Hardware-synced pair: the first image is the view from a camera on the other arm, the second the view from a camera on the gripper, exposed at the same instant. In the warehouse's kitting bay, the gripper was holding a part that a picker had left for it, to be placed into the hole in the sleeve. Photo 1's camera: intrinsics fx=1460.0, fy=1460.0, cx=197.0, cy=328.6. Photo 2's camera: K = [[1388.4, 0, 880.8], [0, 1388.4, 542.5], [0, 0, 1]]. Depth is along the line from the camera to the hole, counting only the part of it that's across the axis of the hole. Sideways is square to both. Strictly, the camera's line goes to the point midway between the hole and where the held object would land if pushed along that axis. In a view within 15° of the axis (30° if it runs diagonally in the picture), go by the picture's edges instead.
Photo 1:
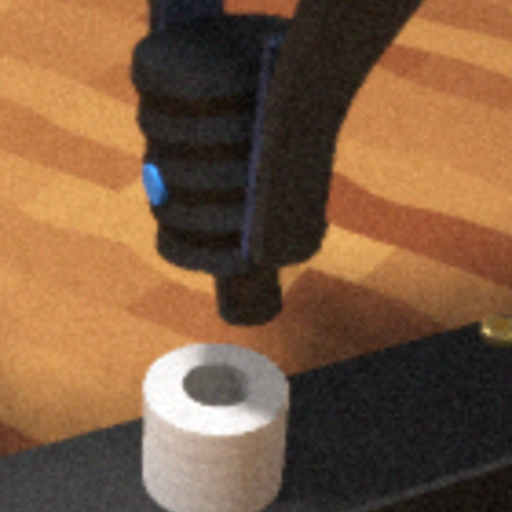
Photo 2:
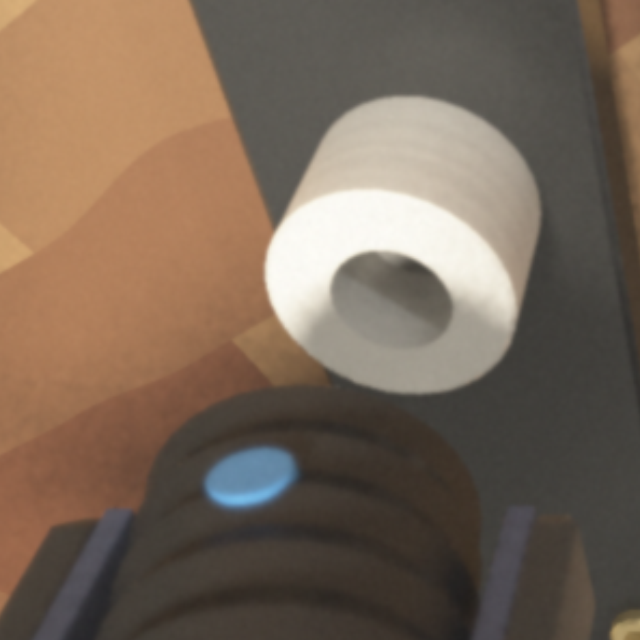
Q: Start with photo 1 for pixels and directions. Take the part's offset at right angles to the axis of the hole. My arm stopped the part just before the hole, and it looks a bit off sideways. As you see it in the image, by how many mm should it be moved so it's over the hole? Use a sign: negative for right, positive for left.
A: +4 mm
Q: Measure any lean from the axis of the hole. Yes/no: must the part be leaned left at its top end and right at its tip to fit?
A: no
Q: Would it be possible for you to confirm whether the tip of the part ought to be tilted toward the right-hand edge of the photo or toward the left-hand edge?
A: It ought to be tilted toward the left-hand edge.
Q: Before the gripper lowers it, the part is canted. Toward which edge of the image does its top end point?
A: Left
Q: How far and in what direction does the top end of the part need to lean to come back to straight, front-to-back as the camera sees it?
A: 6° toward the camera
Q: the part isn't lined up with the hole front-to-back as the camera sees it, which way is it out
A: forward, toward the camera
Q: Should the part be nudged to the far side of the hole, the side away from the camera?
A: Yes
